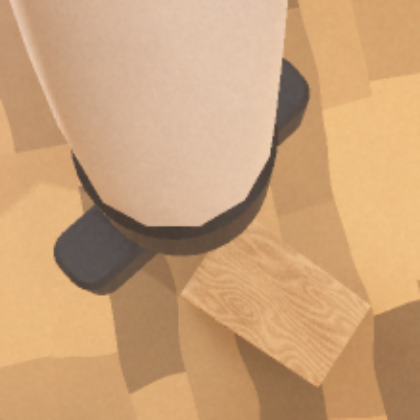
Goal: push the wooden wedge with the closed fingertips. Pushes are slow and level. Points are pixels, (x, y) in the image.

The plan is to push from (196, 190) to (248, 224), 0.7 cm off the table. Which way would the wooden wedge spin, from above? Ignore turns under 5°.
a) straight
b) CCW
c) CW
c
